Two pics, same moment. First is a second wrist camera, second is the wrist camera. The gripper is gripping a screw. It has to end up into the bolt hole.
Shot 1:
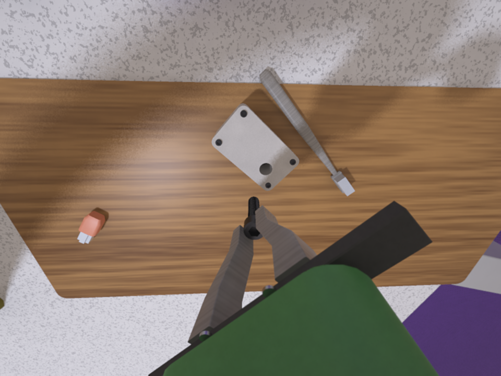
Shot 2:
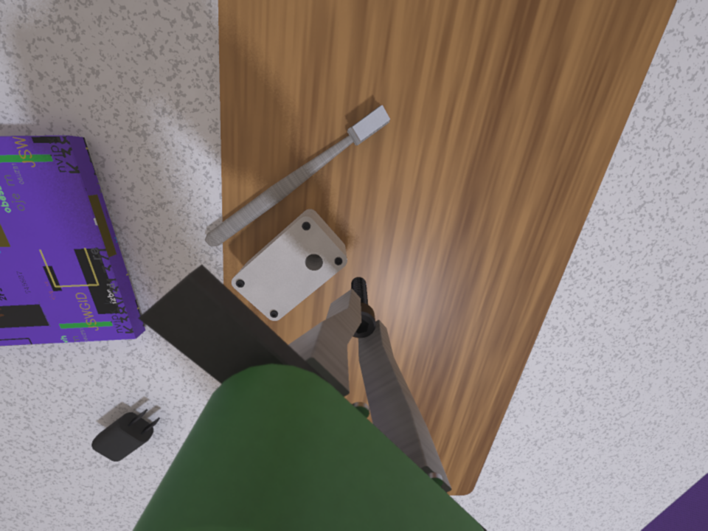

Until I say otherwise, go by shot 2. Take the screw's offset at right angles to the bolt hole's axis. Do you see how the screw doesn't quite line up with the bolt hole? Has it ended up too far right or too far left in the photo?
It's ended up too far right.

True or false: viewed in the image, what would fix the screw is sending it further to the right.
False

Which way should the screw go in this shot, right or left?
It should go left.

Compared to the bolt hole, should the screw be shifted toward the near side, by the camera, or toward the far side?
Toward the near side, 14 mm.

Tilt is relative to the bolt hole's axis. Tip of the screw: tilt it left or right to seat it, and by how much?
Left by 4.1°

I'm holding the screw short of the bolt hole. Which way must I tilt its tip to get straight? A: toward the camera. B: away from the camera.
B

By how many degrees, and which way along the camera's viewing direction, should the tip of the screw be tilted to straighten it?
2.5° away from the camera
